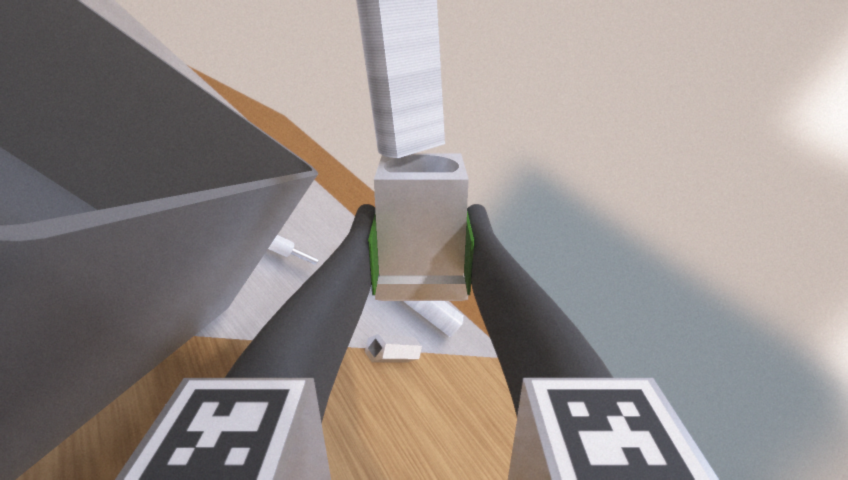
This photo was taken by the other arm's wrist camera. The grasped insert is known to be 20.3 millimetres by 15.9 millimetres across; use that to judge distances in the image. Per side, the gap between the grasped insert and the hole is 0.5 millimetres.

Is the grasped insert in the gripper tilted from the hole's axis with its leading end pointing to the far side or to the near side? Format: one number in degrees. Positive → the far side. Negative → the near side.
+3
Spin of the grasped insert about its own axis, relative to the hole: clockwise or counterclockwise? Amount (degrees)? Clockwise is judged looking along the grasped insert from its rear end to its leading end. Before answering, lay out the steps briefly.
Across its leading end, its midline runs from [382, 155] to [438, 138]
Matched to the hole, that would run from [377, 149] to [444, 143]
So it's rolled about 34° counterclockwise
So: Counterclockwise, 34°
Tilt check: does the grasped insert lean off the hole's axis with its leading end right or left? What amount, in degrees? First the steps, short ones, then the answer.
Leading end at [411, 146]
30 mm back along its center line: [400, 35]
If it were straight, that would be at [409, 34]
The difference has a component of 9.4 px left
At about 3.78 px/mm, that's 9.4 / 3.78 = 2.5 mm
Its rear end leans asin(2.5 / 30) = 5° that way, so its leading end points right
So: Right, 5°
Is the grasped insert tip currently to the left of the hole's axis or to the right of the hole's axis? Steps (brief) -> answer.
Leading end at [411, 146], hole at [421, 165]
Gap along the axis ≈ 3.0 mm
Pushed straight in, it lands at [411, 156]
Its miss has a component of 10.0 px left
Scale that way ≈ 3.41 px/mm
Offset = 10.0 / 3.41 = 2.9 mm
So: Left
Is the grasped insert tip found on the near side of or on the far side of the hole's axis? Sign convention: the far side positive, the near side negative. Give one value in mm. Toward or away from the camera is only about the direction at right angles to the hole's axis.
+9.2
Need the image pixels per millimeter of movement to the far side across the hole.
1.1
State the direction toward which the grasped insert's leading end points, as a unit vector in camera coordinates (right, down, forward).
[0.08, 0.86, 0.51]
